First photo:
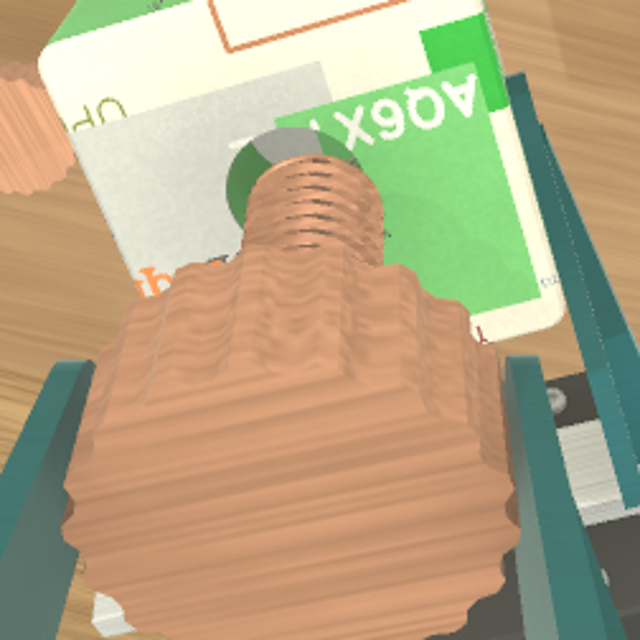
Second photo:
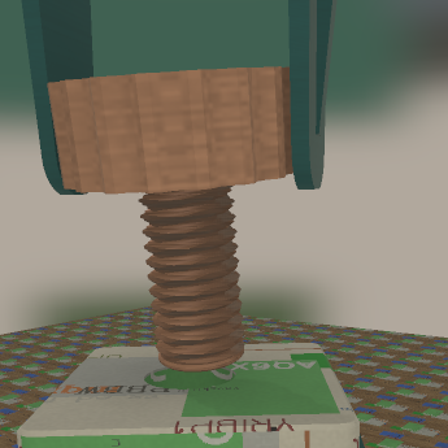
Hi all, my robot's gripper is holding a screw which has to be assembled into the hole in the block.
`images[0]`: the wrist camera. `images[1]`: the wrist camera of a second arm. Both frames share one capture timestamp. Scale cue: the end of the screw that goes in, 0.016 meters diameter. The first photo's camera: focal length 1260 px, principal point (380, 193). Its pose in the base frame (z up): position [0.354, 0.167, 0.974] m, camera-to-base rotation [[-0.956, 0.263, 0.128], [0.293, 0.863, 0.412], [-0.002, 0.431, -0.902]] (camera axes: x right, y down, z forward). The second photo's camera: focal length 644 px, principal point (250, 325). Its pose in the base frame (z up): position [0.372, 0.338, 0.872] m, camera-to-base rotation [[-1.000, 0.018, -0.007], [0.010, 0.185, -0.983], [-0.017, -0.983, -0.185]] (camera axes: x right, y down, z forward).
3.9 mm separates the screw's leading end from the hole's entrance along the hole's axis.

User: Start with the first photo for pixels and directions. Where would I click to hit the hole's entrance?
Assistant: (296, 192)

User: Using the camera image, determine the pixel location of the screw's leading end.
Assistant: (315, 208)

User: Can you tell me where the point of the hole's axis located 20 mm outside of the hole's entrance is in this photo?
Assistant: (284, 279)

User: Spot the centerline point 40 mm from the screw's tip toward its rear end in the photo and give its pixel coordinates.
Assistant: (295, 473)

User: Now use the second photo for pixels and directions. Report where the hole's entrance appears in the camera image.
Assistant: (190, 375)

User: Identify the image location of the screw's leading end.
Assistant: (201, 355)

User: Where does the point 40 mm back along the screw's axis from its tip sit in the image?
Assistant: (179, 122)

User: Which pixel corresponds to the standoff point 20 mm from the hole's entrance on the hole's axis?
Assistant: (185, 265)

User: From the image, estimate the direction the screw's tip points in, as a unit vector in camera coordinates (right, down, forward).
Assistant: [0.06, 0.94, 0.34]

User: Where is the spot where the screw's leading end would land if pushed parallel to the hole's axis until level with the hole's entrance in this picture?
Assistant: (202, 376)

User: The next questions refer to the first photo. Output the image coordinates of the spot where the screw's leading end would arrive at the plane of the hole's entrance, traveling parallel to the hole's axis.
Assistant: (317, 193)

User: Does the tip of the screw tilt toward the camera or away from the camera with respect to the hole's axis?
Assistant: Toward

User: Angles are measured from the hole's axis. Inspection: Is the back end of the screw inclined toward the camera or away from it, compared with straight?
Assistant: The back end is inclined 8° away from the camera.

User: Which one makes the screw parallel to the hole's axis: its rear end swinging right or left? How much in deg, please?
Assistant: Left, 1°

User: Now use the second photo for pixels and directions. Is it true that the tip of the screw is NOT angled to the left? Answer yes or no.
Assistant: yes

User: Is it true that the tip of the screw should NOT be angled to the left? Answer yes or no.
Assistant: no

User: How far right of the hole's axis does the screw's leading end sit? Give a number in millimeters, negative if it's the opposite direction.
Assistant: 2.2

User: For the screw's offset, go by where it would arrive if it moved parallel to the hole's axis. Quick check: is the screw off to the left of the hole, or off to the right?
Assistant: It's off to the right.
